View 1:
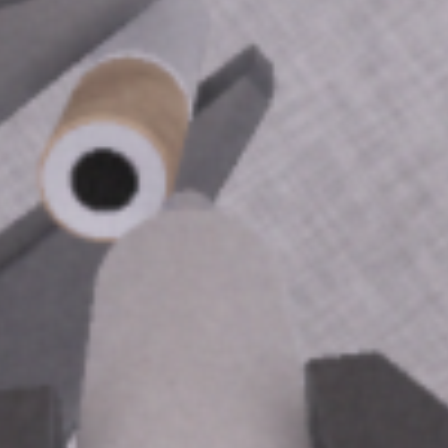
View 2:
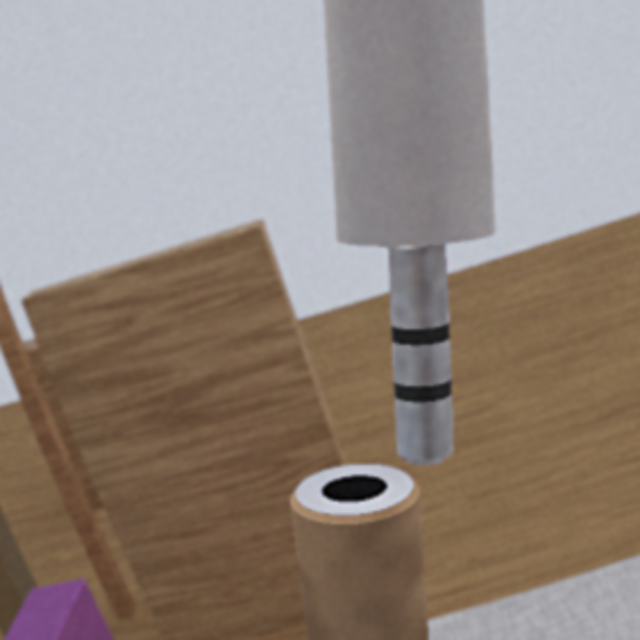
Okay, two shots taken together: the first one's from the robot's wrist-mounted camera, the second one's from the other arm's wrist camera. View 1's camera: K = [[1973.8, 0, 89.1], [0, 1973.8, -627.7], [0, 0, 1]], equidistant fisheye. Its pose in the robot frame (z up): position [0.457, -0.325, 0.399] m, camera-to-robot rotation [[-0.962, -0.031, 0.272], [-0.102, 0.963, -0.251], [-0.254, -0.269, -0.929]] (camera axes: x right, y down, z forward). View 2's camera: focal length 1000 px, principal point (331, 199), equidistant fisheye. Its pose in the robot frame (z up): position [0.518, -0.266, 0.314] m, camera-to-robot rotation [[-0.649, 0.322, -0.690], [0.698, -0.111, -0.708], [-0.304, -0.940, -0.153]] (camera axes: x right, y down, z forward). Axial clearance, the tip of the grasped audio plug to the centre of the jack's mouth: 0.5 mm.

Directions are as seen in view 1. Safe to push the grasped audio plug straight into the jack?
No. Swing the grasped audio plug's back end 4 degrees left, pivoting on its leading end. Move the grasped audio plug 5.1 mm left and 0.7 mm closer to the camera. Then guide it straight in.
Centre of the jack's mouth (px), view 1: (104, 180)
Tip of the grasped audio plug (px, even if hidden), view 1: (188, 217)
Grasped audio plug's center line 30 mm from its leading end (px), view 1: (193, 419)
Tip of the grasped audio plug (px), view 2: (425, 458)
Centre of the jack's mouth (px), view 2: (354, 489)
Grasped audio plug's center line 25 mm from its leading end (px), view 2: (406, 50)
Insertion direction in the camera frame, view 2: [0.09, 0.99, 0.14]
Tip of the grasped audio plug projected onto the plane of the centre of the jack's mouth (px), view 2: (426, 465)
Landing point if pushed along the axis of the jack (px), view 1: (188, 214)
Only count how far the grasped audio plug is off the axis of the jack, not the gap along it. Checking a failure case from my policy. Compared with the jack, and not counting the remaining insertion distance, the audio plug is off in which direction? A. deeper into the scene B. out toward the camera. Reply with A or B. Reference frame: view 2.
A
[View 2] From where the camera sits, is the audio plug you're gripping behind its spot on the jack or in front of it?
Behind
